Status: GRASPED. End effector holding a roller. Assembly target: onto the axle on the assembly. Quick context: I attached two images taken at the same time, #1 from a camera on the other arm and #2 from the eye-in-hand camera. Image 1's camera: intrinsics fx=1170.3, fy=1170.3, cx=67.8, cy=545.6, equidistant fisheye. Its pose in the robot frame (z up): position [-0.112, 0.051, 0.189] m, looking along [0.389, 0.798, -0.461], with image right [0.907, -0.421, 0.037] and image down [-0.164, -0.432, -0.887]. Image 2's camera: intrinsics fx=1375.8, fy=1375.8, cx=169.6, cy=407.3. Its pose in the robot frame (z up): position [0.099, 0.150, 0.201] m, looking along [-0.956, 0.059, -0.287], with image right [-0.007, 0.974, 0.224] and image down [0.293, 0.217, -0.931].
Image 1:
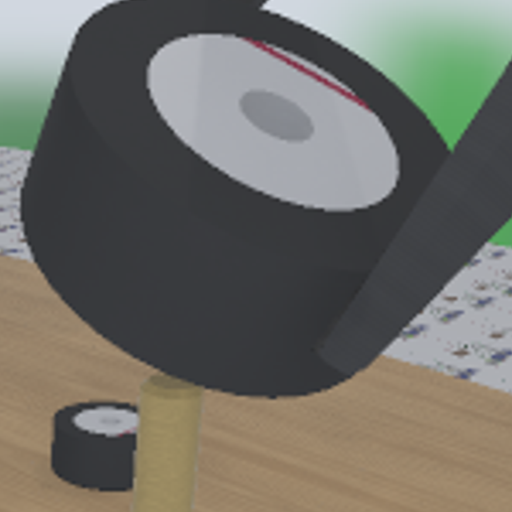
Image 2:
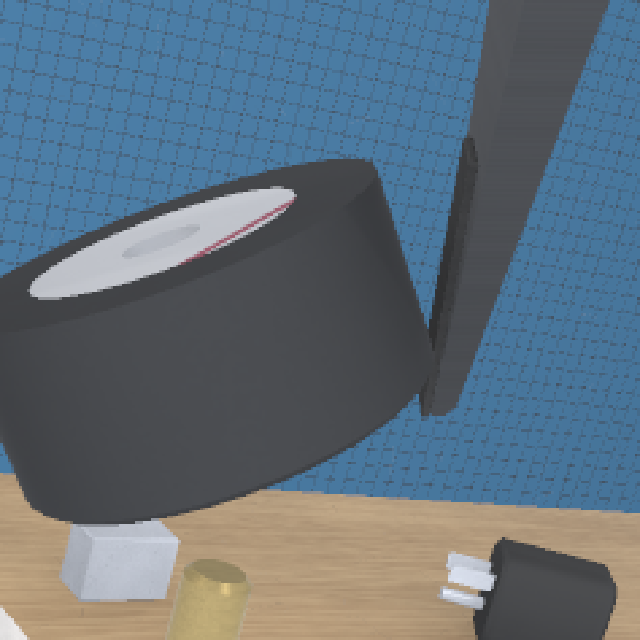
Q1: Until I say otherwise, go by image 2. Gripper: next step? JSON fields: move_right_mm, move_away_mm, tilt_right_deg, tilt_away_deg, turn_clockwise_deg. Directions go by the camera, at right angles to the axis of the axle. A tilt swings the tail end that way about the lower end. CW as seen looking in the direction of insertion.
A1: {"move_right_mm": 3.2, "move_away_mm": 1.8, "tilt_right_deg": 32, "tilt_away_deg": 6, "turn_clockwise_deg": 0}
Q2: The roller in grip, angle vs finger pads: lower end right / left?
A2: Right
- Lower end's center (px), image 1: (207, 248)
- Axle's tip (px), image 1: (172, 381)
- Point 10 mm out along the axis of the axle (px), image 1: (178, 303)
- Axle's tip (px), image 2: (219, 570)
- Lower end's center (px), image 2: (227, 421)
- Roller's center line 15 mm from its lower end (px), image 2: (179, 291)
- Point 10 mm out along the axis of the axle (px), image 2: (241, 488)
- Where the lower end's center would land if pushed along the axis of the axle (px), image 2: (189, 569)
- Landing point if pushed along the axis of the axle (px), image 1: (196, 389)
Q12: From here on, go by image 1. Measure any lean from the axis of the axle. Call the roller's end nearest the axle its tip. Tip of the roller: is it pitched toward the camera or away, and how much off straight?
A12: Away, 28.2°
